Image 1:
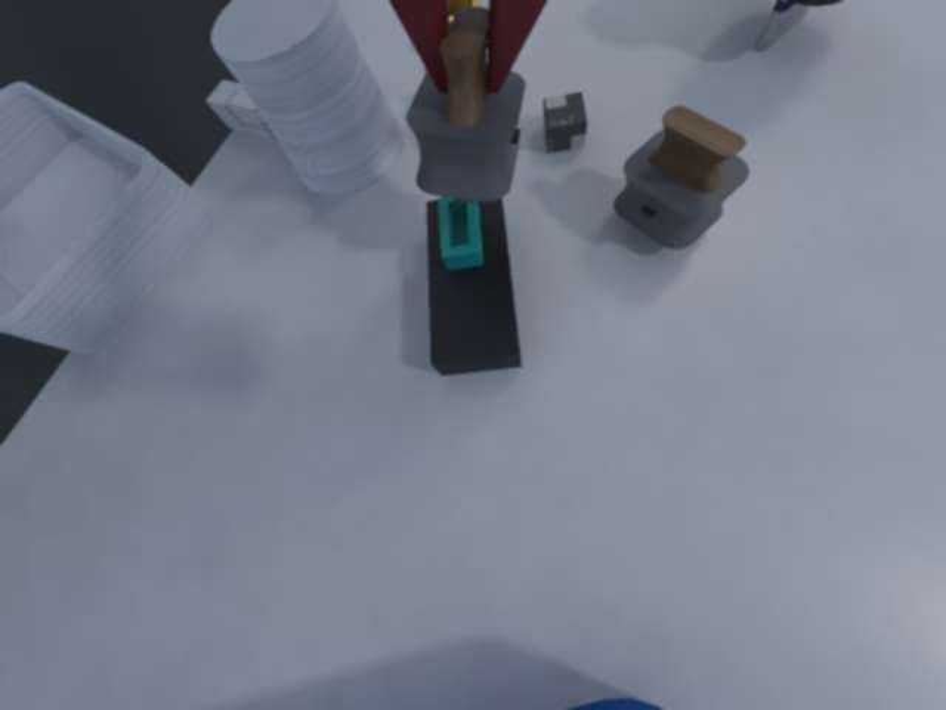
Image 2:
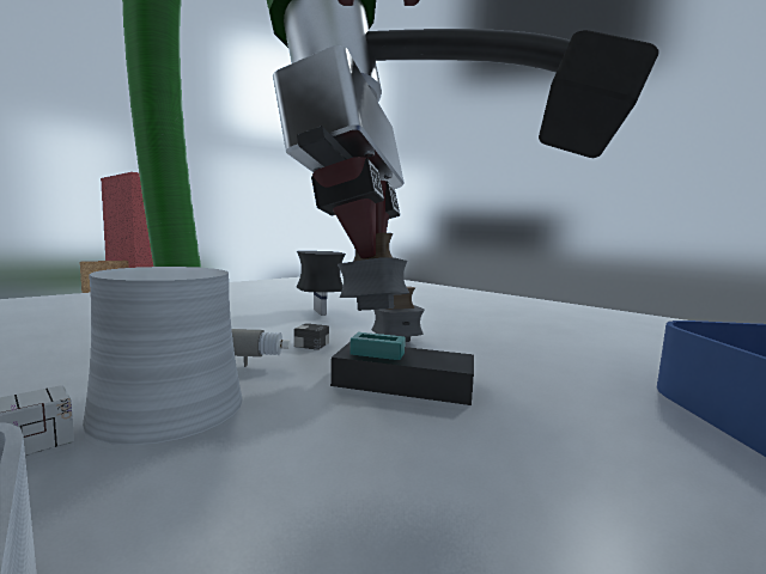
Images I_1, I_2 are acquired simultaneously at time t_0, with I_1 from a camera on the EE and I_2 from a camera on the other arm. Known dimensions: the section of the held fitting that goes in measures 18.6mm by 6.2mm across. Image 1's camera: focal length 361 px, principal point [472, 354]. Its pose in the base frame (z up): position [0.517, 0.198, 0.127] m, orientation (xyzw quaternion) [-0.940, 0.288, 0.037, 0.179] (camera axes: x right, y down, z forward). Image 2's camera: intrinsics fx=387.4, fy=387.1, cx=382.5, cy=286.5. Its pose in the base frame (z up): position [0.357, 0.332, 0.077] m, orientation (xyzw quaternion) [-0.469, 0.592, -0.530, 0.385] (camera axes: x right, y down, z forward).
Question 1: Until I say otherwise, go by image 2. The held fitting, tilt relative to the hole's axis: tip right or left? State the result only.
Right

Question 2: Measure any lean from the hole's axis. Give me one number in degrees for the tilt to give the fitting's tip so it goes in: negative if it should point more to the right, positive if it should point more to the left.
+6°

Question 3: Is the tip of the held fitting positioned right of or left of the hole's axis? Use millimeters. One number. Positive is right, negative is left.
-1.9

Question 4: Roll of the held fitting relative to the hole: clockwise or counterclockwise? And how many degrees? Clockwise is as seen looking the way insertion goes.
Clockwise, 13°

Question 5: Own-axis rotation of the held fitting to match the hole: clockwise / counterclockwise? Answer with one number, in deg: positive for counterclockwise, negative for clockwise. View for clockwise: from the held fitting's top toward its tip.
13

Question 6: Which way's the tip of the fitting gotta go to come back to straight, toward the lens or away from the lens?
Away

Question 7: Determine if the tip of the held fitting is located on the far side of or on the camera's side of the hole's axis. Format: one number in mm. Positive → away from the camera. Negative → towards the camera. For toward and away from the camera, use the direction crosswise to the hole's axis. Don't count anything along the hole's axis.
7.2

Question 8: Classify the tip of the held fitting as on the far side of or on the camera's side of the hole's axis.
Far side

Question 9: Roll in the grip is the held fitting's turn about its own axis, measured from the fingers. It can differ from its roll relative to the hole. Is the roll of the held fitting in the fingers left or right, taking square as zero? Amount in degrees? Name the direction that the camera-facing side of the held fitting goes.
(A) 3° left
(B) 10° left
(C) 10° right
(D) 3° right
B
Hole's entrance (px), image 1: [458, 222]
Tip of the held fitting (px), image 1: [469, 183]
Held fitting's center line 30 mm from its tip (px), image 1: [468, 75]
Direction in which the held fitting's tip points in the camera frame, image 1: [0.00, 0.47, 0.88]
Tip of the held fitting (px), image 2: [375, 309]
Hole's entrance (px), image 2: [378, 337]
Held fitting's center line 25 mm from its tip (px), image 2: [372, 262]
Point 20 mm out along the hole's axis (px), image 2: [379, 298]
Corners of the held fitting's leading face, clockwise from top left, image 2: [358, 310], [388, 308], [393, 308], [363, 310]
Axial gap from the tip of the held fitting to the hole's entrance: 12.9 mm
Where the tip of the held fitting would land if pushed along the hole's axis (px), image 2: [374, 333]
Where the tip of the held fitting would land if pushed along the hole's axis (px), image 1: [475, 211]

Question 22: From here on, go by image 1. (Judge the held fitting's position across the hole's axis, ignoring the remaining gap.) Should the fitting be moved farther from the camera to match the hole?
No

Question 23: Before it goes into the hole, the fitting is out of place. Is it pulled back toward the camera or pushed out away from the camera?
Pushed out
